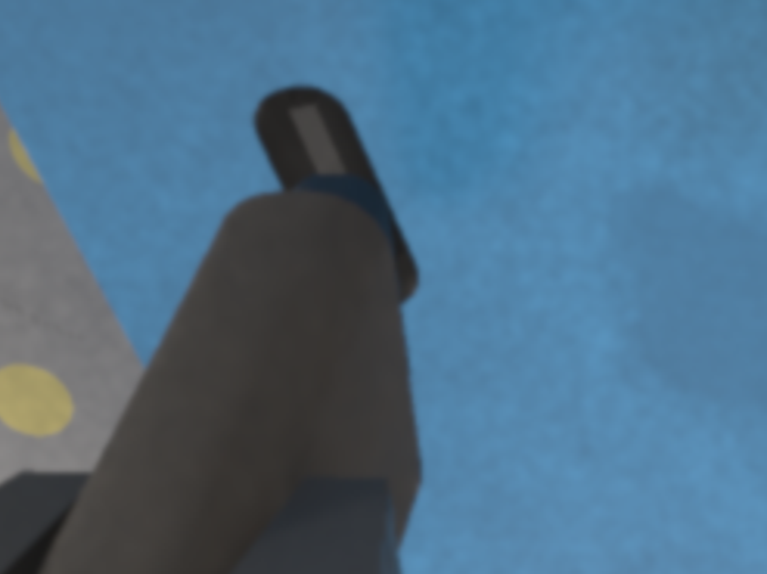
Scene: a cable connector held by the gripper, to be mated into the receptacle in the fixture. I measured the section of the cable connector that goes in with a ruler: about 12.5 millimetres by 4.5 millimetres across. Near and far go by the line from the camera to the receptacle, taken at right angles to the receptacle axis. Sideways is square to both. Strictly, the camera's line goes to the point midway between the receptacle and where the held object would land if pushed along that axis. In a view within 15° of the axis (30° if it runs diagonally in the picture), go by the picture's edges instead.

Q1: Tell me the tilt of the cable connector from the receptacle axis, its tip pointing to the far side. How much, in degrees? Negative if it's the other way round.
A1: 0

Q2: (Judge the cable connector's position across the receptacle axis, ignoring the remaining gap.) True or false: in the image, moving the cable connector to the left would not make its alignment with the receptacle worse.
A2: True

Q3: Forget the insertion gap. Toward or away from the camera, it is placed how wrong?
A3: Too much toward the camera

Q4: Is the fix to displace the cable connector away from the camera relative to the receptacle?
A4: Yes

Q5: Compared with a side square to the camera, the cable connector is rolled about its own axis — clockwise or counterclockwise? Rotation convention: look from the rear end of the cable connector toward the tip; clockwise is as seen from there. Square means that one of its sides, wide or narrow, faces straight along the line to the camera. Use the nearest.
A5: Counterclockwise

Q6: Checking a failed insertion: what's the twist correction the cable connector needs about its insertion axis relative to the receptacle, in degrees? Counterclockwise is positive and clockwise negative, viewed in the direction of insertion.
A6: 15°

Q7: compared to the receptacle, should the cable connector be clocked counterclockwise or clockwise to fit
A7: counterclockwise
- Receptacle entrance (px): (338, 201)
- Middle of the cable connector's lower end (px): (353, 289)
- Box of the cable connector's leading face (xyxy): [292, 170, 411, 399]
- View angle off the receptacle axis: 31°
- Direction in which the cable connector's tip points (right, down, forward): [0.02, -0.62, 0.79]
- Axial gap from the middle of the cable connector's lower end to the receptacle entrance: 9.8 mm
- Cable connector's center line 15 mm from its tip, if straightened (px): (280, 467)
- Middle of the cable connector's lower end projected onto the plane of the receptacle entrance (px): (393, 191)
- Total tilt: 0°
